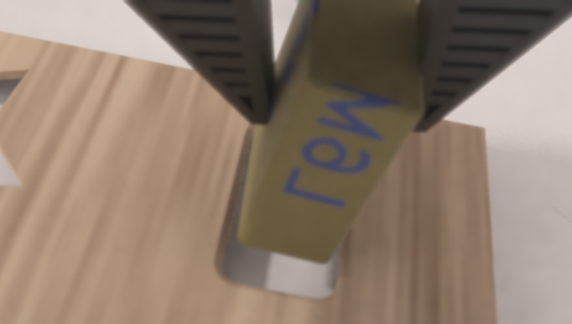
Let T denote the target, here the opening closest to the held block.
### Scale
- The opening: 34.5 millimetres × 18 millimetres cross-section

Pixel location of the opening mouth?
[292, 201]
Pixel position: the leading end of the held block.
[291, 179]
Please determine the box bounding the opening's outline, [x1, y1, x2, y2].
[218, 120, 353, 298]
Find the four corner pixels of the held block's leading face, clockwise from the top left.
[260, 105], [334, 126], [326, 265], [239, 243]
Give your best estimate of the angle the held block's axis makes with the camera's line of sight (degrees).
43 degrees
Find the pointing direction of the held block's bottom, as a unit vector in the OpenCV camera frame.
[-0.32, 0.59, 0.74]
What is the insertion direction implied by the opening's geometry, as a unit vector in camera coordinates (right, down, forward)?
[-0.16, 0.64, 0.76]
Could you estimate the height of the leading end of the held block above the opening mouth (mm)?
3.5 mm
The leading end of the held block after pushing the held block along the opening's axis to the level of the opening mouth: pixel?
[288, 193]
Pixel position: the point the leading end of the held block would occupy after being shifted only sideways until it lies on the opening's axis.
[295, 187]
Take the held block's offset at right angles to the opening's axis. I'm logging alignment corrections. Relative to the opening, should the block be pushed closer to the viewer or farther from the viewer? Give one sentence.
It should be pushed closer to the viewer.
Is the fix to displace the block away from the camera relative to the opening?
No
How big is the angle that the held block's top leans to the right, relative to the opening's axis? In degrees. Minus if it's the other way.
9
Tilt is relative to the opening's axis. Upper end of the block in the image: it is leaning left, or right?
right
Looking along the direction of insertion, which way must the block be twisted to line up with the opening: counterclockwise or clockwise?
clockwise
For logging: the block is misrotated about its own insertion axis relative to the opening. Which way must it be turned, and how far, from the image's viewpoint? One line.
clockwise 3 degrees
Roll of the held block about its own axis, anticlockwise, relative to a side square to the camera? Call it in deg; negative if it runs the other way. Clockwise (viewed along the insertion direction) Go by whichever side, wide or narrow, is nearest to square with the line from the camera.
15
